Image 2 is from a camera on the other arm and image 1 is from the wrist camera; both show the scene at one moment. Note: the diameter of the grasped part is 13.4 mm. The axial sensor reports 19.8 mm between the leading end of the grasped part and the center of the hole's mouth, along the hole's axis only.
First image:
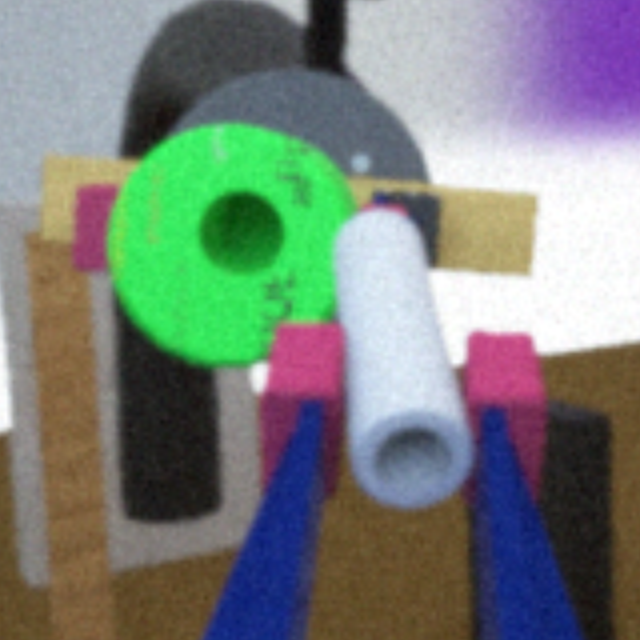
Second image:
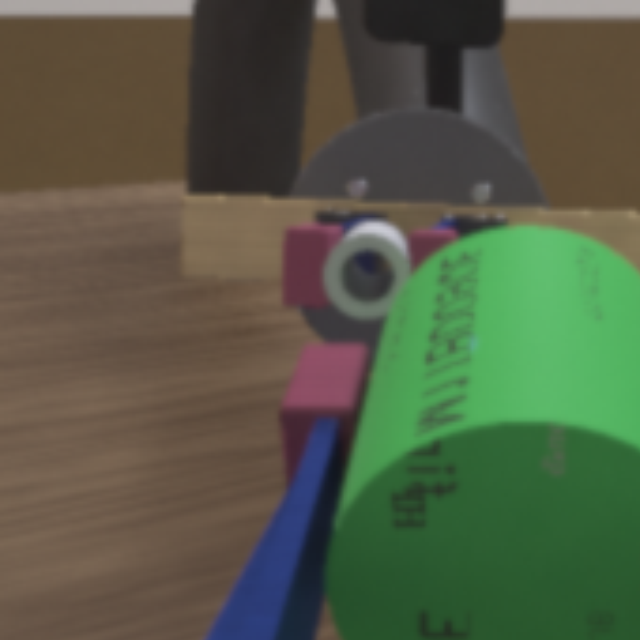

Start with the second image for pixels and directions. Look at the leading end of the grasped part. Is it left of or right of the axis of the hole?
Left
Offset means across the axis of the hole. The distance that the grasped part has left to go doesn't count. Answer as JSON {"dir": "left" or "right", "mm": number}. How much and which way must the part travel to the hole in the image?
{"dir": "right", "mm": 22.6}
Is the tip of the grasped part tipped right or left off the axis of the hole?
Right
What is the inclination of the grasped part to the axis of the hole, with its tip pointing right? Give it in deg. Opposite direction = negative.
2.9
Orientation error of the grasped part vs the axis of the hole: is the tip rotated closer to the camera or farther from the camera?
Closer
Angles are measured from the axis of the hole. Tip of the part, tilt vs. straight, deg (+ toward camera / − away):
21.4°
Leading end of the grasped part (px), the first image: (378, 252)
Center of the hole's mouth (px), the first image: (241, 233)
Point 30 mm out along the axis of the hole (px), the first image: (212, 245)
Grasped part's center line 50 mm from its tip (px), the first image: (410, 443)
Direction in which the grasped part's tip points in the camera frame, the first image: [-0.09, -0.45, 0.89]
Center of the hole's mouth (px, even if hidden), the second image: (513, 337)
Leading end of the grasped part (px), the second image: (367, 276)
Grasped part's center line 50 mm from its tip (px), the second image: (374, 255)
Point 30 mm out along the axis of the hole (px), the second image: (515, 250)
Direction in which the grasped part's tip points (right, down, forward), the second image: [0.12, 0.07, -0.99]
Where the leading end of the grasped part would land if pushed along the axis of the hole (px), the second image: (348, 336)
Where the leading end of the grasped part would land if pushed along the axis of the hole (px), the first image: (380, 243)
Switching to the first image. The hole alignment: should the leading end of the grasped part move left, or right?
Left
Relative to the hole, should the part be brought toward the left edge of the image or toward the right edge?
It should be brought toward the left edge.
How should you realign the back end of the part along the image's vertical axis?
Tilt it up
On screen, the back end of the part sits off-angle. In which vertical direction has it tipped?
Down
